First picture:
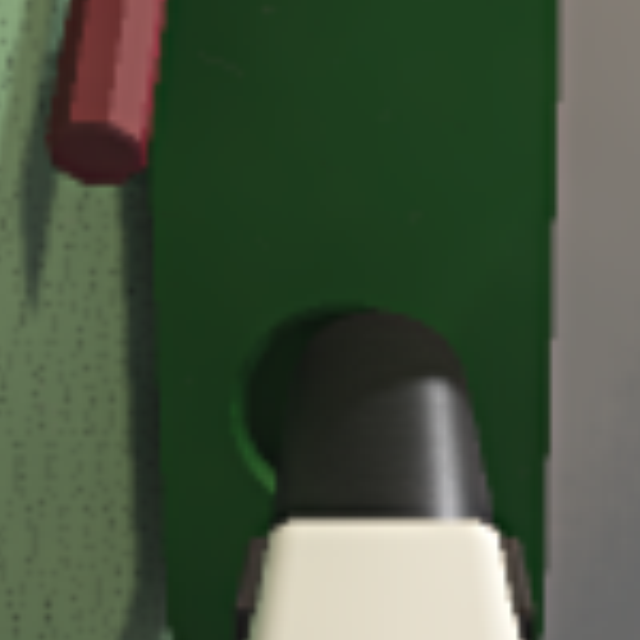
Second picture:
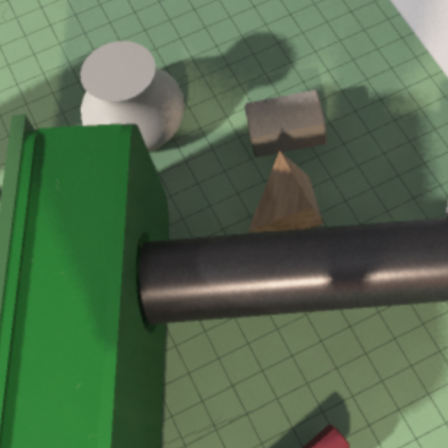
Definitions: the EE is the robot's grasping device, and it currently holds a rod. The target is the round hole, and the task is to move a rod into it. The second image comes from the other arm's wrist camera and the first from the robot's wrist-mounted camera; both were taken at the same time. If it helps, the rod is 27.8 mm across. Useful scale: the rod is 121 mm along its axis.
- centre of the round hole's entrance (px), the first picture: [342, 411]
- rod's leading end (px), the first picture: [378, 397]
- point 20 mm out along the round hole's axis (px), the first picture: [339, 453]
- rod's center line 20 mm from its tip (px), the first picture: [379, 442]
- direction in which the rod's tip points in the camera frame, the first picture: [-0.01, -0.27, 0.96]
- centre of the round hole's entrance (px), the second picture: [148, 282]
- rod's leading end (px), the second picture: [149, 282]
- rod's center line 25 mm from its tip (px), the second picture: [224, 277]
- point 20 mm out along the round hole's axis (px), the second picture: [206, 279]
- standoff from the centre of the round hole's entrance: 1.9 mm
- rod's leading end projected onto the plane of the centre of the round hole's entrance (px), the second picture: [144, 283]
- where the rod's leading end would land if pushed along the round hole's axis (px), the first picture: [378, 393]

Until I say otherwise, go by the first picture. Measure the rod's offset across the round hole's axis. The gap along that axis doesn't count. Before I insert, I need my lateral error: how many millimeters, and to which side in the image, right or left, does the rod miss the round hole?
5.5 mm, right

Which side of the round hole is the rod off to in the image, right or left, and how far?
Right, 5.5 mm

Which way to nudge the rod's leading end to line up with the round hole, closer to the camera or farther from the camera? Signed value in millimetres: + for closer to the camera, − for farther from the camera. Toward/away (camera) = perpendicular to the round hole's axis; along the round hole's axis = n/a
-3.1

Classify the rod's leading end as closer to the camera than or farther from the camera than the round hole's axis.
closer

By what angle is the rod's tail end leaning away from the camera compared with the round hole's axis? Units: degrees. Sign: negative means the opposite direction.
1

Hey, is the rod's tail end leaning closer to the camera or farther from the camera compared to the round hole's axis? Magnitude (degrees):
1° farther
